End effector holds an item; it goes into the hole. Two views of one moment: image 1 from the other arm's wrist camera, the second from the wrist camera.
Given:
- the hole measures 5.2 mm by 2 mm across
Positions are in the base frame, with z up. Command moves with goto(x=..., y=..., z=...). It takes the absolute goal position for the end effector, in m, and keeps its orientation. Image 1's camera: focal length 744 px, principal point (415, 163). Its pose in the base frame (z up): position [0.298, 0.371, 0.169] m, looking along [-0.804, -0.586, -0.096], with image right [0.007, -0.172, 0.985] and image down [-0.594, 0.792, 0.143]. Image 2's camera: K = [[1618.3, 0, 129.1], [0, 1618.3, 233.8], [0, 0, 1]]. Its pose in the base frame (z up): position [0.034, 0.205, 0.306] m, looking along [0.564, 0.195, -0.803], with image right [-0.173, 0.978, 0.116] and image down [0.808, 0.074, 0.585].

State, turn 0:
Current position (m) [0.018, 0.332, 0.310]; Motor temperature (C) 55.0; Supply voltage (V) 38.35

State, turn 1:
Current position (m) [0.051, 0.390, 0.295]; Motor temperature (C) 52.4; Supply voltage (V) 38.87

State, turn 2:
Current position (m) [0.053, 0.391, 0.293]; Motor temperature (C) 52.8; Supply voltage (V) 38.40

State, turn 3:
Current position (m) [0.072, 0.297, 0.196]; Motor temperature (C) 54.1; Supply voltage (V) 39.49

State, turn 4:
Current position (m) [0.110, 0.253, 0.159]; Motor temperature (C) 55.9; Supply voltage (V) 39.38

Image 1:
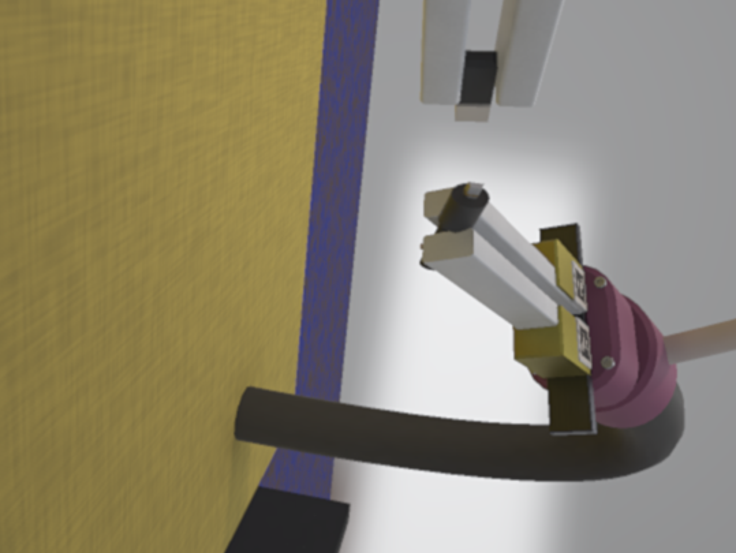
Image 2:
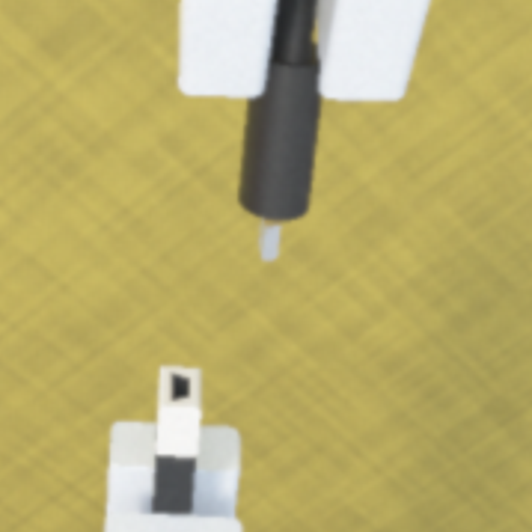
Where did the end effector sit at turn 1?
[0.051, 0.390, 0.295]
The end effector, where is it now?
[0.110, 0.253, 0.159]
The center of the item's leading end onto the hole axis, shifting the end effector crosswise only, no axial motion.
goto(x=0.111, y=0.245, z=0.155)
